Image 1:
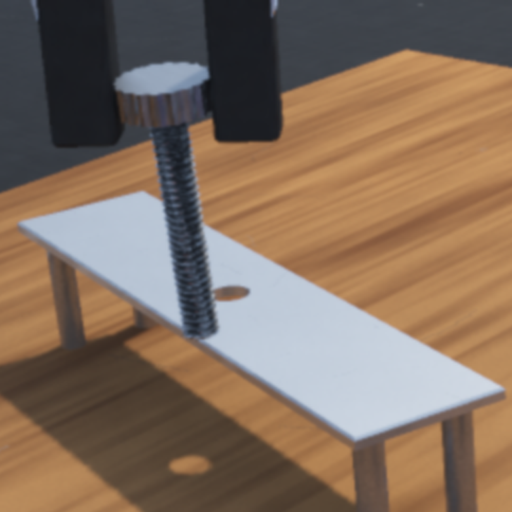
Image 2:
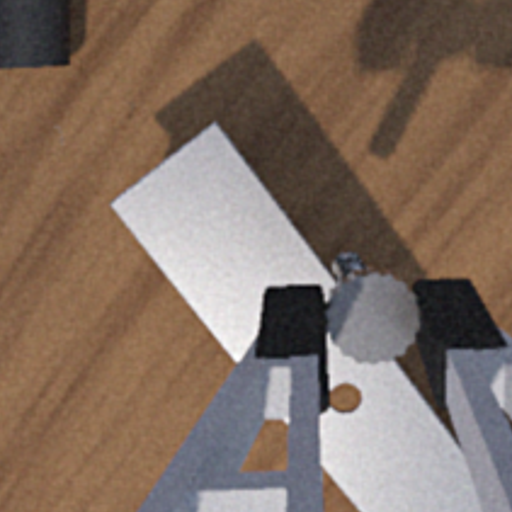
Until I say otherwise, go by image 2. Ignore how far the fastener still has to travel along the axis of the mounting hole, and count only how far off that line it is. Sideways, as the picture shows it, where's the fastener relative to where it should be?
Too far right
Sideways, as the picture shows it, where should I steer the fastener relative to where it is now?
Further left
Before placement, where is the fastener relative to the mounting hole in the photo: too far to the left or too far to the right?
It's too far to the right.
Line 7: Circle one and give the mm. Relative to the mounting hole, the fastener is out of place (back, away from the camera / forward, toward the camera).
Forward, toward the camera, 29.8 mm
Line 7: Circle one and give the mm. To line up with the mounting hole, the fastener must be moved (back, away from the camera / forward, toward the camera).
Back, away from the camera, 29.8 mm
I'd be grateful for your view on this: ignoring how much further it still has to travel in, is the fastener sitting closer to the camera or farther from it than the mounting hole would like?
closer
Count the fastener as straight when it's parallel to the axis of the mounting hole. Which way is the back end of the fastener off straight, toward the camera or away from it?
Toward the camera, by 3°.
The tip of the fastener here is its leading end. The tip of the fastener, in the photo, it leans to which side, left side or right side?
left
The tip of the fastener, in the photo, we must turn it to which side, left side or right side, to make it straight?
right
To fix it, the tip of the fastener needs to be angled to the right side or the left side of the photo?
It needs to be angled to the right side.
